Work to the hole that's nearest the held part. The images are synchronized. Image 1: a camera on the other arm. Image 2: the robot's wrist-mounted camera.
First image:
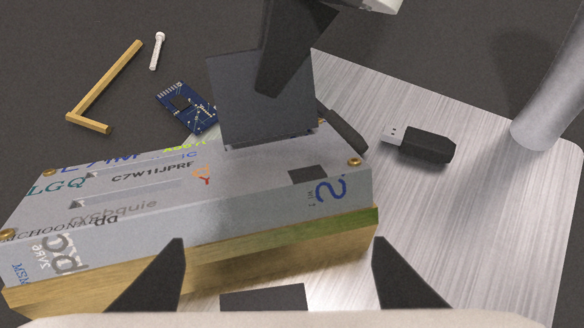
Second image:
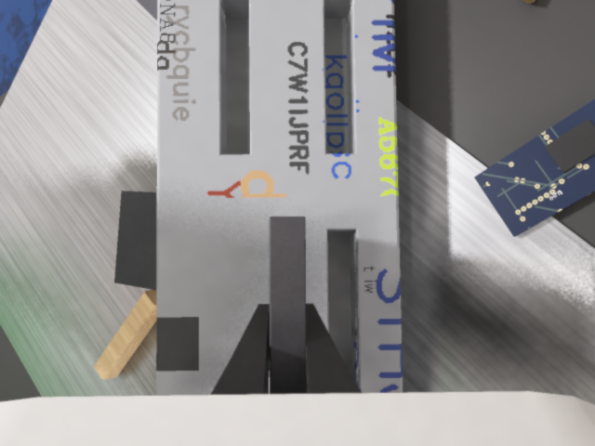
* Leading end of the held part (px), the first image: (270, 134)
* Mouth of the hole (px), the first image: (269, 139)
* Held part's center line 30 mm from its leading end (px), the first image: (260, 69)
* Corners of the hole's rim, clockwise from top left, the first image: (224, 145), (311, 128), (315, 133), (225, 151)
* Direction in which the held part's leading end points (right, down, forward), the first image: [0.13, 0.90, 0.41]
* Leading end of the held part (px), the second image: (282, 313)
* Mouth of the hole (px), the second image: (343, 312)
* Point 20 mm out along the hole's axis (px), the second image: (352, 322)
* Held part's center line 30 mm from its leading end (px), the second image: (286, 330)
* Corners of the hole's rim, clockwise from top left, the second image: (327, 229), (356, 229), (359, 397), (329, 397)
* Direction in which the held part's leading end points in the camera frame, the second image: [-0.06, 0.06, 1.00]
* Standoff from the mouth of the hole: 9.1 mm
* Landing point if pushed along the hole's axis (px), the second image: (282, 309)
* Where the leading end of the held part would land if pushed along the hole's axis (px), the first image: (273, 151)

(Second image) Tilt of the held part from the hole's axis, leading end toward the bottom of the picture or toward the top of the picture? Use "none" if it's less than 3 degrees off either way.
none

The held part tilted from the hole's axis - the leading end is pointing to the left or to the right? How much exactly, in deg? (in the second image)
Left, 2 degrees

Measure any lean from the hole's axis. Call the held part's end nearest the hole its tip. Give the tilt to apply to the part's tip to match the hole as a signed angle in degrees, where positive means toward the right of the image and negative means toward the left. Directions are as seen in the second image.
+2°

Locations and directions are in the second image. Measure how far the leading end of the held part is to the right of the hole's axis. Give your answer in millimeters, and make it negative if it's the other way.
-16.9

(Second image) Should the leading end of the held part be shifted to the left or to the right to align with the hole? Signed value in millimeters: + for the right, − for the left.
16.9

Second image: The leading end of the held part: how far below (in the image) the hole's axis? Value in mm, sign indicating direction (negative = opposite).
-1.0

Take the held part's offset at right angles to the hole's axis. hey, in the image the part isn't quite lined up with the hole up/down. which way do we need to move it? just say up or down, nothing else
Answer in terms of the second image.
down

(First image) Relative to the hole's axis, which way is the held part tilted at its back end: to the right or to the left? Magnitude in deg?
0 degrees
